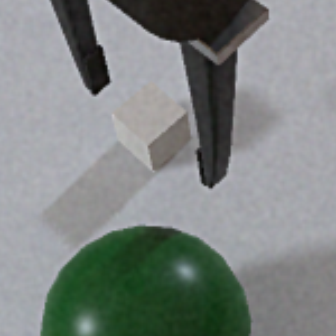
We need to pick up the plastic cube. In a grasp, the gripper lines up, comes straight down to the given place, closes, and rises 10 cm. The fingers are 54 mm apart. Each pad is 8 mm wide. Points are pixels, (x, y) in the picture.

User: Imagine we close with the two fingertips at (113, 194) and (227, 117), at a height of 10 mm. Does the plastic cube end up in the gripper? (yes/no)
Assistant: no
